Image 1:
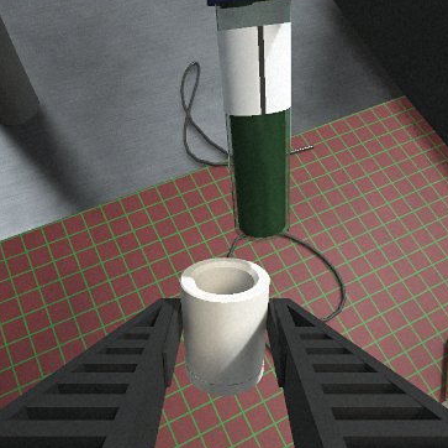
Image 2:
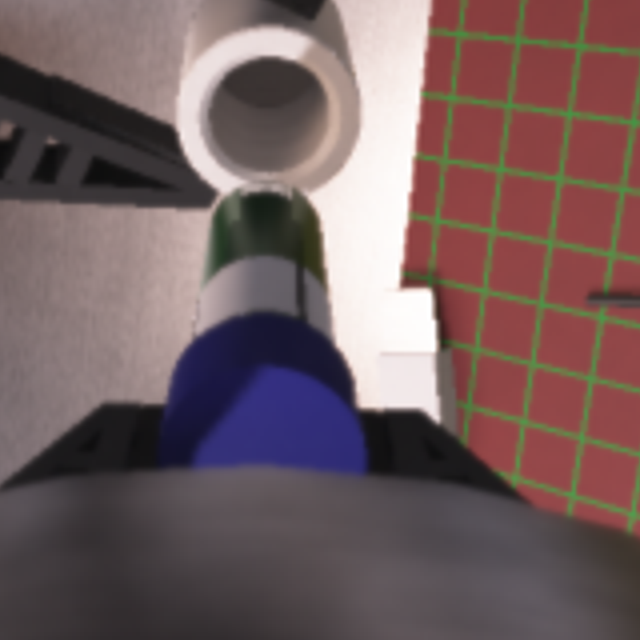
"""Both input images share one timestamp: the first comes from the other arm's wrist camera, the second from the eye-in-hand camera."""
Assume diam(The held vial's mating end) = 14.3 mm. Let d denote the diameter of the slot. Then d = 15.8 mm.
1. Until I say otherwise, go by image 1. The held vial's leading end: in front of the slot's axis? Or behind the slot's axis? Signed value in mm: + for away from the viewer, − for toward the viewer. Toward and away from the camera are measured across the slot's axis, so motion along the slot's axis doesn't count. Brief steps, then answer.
Image 1: leading end at (262, 230), slot at (224, 276)
Image 2: leading end at (265, 233), slot at (269, 119)
Let g be the gap along the axis, d the offset away from image 1's camera, and s the offset to the right in image 1
s ≈ 9.6 mm
In image 1 it looks 12.0 mm out along the axis: 0.88 g + 0.48 d - 0.03 s = 12.0
In image 2 it looks -1.2 mm across the axis (right is positive): 0.83 d - 0.56 s = -1.2
Solving: g = 11.2 mm, d = 5.0 mm
=> 5.0
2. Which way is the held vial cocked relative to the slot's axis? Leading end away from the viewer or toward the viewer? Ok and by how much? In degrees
Away, 5 deg
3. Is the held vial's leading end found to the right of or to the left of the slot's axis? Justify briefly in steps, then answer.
Leading end at (262, 230), slot at (224, 276)
Gap along the axis ≈ 11.2 mm
Pushed straight in, it lands at (260, 268)
Its miss has a component of 35.6 px to the right
Scale that way ≈ 3.69 px/mm
Offset = 35.6 / 3.69 = 9.6 mm
=> Right
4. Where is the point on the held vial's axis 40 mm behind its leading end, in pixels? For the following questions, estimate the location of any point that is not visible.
(254, 50)
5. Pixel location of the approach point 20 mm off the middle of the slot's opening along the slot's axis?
(224, 203)
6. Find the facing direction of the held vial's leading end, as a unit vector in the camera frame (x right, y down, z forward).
[0.10, 0.82, 0.56]
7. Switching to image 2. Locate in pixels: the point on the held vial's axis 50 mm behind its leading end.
(262, 409)
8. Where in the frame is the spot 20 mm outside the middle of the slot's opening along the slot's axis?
(272, 180)
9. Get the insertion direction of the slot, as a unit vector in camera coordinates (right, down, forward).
[0.00, -0.51, 0.86]
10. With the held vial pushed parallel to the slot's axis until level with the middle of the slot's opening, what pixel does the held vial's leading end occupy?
(264, 197)
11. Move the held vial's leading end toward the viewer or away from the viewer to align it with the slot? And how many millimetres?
Toward, 10.8 mm
